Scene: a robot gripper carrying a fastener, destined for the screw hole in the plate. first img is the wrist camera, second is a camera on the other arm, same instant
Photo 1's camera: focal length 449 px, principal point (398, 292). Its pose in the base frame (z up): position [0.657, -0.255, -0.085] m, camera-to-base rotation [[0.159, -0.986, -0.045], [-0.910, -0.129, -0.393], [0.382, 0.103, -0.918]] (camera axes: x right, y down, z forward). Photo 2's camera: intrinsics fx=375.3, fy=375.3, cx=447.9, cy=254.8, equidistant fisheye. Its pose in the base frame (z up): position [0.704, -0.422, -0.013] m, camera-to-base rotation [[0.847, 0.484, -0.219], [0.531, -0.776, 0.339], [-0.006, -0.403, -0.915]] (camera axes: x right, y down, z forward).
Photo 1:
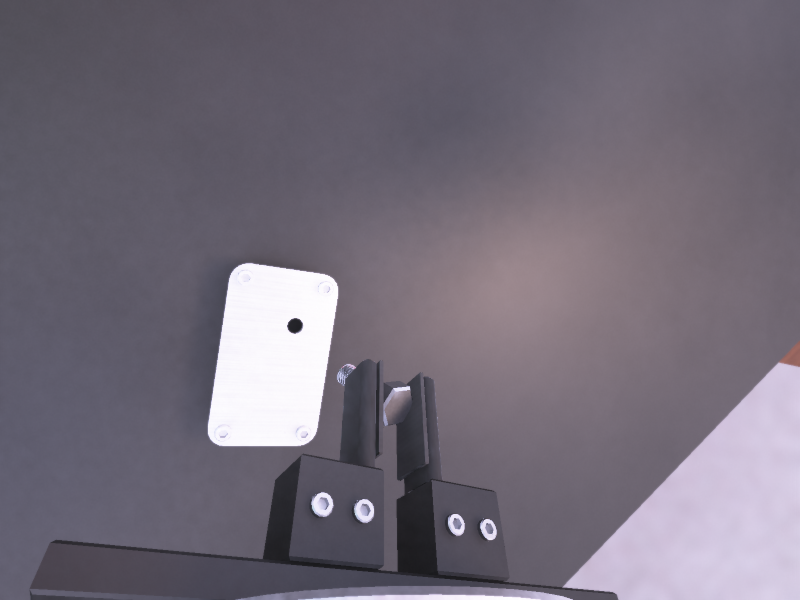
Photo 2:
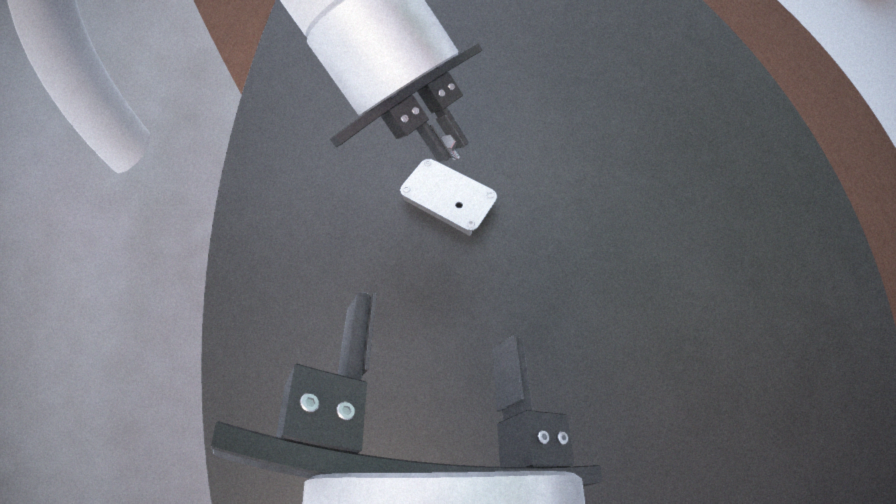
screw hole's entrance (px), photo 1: (295, 325)
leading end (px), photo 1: (345, 373)
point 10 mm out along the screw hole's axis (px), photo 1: (299, 330)
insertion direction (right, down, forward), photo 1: [-0.38, -0.10, 0.92]
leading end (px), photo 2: (455, 155)
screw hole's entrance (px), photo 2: (459, 205)
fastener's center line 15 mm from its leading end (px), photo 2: (449, 146)
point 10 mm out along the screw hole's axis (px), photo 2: (459, 198)
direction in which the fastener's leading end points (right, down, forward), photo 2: [0.27, 0.14, 0.95]
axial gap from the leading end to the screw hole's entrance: 63 mm
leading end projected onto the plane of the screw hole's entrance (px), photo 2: (455, 206)
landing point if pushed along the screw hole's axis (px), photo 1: (302, 331)

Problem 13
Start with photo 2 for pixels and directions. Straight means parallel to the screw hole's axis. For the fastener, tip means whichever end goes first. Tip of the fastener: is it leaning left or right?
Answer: Right.

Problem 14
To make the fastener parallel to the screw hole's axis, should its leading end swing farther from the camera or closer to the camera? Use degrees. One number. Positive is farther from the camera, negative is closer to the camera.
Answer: -16

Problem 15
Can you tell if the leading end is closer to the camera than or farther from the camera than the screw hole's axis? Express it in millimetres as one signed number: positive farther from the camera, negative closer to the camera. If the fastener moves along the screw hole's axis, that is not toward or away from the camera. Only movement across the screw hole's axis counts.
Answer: -2

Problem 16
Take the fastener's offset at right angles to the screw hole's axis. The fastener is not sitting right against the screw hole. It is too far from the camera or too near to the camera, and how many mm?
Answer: Too near to the camera, by 2 mm.

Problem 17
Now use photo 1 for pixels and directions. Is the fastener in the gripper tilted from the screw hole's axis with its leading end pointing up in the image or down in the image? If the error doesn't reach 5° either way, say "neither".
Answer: up
